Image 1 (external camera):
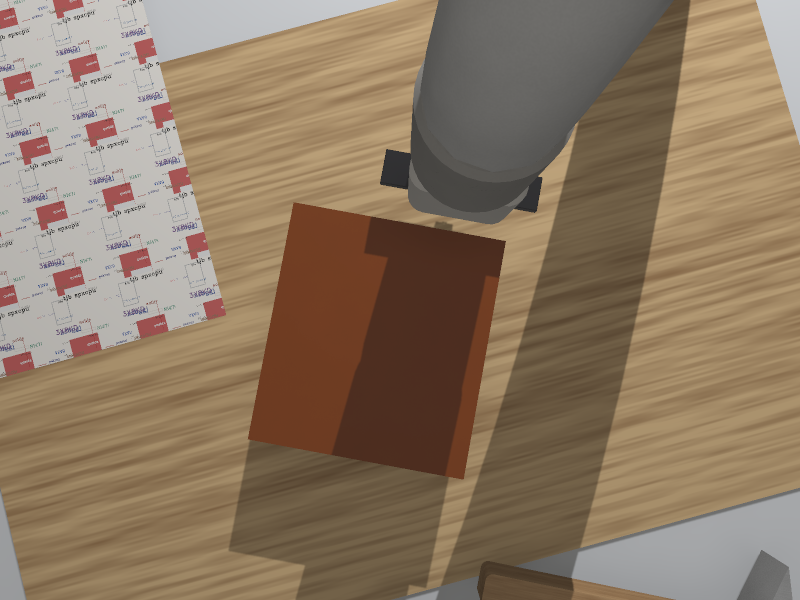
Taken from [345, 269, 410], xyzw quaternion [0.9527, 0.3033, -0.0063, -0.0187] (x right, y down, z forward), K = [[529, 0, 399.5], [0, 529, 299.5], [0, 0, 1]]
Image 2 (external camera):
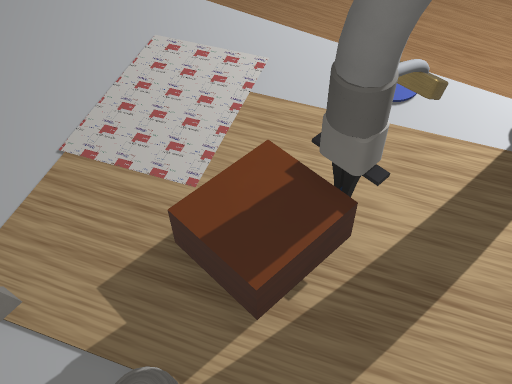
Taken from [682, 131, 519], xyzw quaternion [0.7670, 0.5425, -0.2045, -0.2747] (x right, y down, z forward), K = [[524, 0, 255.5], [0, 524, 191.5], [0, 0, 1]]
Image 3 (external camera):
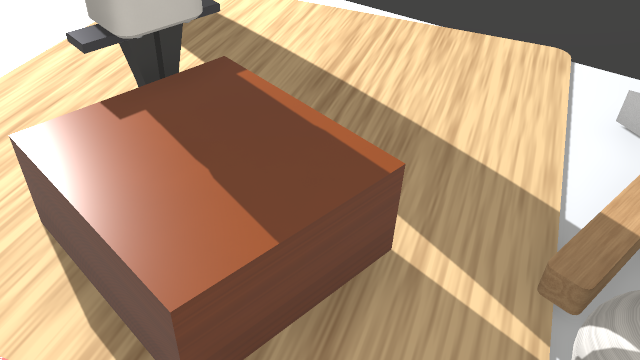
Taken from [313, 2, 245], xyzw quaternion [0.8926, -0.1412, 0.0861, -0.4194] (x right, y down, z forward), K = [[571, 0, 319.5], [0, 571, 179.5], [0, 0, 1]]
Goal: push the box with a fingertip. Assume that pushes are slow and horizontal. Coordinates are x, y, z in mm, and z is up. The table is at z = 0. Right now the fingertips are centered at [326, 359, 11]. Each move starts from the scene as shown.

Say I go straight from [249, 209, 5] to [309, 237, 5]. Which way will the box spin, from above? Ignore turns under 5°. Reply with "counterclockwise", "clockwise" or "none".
none

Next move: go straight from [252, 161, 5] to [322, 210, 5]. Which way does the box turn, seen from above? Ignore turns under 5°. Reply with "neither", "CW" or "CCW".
CCW

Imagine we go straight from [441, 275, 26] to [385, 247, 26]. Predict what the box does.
It slides, and turns clockwise by about 5° (seen from above).

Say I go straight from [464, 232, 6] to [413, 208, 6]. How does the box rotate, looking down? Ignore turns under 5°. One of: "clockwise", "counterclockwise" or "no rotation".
clockwise

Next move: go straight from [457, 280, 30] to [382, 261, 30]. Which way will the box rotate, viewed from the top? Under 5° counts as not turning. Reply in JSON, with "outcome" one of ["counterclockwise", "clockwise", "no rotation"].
{"outcome": "no rotation"}

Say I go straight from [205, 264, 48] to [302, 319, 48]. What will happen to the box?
It slides, and turns clockwise by about 30° (seen from above).

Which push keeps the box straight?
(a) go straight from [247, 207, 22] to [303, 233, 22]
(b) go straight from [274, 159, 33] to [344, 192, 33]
(a)

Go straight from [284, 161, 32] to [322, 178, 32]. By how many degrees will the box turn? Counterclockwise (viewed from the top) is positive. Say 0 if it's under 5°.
12

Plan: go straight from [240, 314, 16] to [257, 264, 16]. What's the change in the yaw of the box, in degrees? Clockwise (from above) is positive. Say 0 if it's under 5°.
-14

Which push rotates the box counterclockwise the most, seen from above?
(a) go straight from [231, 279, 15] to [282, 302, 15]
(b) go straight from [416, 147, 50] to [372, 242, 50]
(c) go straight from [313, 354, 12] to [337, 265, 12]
(b)

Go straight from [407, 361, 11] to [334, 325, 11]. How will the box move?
It slides, and turns counterclockwise by about 25° (seen from above).
